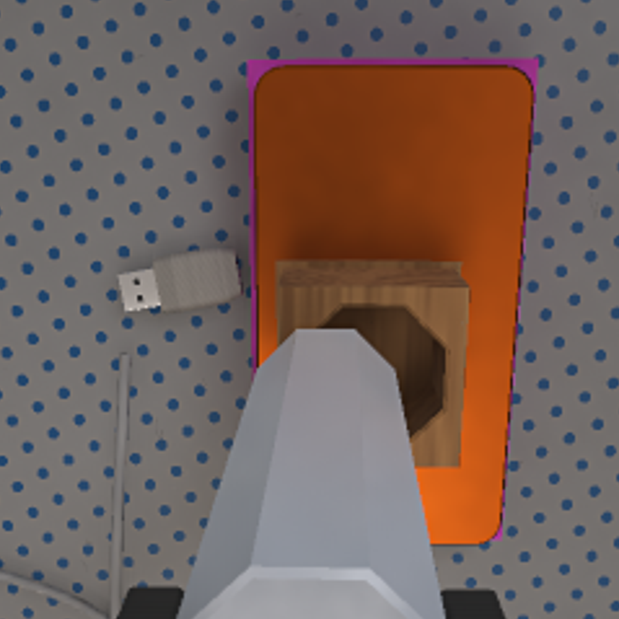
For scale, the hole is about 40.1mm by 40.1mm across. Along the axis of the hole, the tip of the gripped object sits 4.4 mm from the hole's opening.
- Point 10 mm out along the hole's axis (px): (373, 389)
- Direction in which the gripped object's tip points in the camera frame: [0.05, -0.35, 0.94]

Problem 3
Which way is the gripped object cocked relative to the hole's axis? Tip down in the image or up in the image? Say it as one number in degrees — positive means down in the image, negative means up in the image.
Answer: -0.1

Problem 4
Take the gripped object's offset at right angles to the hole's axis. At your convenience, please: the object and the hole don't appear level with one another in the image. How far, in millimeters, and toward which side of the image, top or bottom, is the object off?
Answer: Toward the bottom, 3.2 mm

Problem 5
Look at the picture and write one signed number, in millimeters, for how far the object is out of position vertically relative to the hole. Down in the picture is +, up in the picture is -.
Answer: +3.2 mm
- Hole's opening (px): (371, 380)

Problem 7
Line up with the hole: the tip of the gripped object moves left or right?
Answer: Right

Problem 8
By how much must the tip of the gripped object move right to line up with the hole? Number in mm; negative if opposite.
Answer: 12.6
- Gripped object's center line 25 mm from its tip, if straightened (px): (326, 422)
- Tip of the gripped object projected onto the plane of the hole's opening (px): (325, 391)
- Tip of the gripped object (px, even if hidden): (325, 395)
